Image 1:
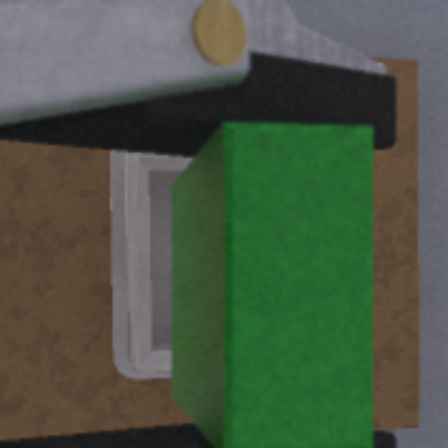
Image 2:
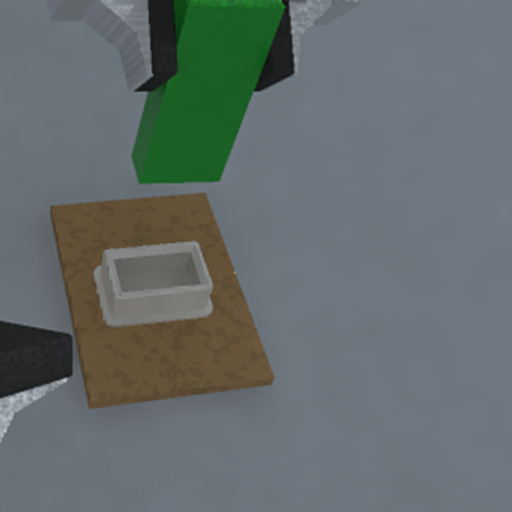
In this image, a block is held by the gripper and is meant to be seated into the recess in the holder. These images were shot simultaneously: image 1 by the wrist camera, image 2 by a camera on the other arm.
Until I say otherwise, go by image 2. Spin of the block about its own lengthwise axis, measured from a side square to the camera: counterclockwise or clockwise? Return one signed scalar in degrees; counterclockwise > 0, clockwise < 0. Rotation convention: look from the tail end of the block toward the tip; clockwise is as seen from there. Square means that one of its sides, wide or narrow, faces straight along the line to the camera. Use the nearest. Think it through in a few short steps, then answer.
Across its tip, its midline runs from (136, 171) to (212, 169)
Square to the camera, that would run from (136, 158) to (212, 182)
So it's rolled about 26° counterclockwise
Answer: 26
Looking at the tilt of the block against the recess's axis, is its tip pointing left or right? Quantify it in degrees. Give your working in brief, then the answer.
Tip at (174, 170)
50 mm back along its center line: (222, 20)
If it were straight, that would be at (209, 20)
The difference has a component of 12.2 px right
At about 4.41 px/mm, that's 12.2 / 4.41 = 2.8 mm
Its tail end leans asin(2.8 / 50) = 3° that way, so its tip points left
Answer: left, 3 deg
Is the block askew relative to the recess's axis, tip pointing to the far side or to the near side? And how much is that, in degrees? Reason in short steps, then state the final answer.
Tip at (174, 170)
50 mm back along its center line: (222, 20)
If it were straight, that would be at (209, 20)
The difference has a component of 3.5 px to the far side
At about 2.57 px/mm, that's 3.5 / 2.57 = 1.4 mm
Its tail end leans asin(1.4 / 50) = 2° that way, so its tip points to the near side
Answer: near side, 2 deg
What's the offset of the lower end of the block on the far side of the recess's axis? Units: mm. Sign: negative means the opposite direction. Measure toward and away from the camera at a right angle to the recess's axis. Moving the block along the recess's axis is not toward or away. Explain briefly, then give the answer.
Tip at (174, 170), recess at (157, 268)
Gap along the axis ≈ 42.8 mm
Pushed straight in, it lands at (152, 265)
Its miss has a component of 1.3 px to the far side
Scale that way ≈ 2.6 px/mm
Offset = 1.3 / 2.6 = 0.5 mm
Answer: 0.5
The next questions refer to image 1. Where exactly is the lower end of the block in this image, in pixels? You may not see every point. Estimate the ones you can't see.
(219, 290)
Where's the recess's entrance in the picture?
(197, 260)
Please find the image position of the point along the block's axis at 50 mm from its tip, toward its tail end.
(283, 290)
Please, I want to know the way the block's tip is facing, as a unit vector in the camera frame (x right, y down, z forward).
[-0.23, 0.00, 0.97]
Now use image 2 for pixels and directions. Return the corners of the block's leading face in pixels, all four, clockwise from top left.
(133, 159), (207, 157), (216, 181), (140, 183)
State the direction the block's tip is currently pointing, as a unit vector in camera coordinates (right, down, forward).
[-0.14, 0.70, 0.70]
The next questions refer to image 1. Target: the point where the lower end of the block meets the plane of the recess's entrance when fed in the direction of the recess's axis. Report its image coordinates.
(189, 271)
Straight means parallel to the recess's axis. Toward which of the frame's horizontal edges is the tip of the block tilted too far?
Toward the bottom edge
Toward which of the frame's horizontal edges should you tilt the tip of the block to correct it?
Toward the top edge
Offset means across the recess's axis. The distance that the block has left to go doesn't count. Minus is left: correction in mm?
1.2 mm
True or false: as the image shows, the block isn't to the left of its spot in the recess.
False
